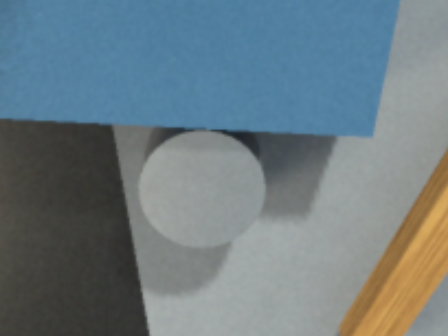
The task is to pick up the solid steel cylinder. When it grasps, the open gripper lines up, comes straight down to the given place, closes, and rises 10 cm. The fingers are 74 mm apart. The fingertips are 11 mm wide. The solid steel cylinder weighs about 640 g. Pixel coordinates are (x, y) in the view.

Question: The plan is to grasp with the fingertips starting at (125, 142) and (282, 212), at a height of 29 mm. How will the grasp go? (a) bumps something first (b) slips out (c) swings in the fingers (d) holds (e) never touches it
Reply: d
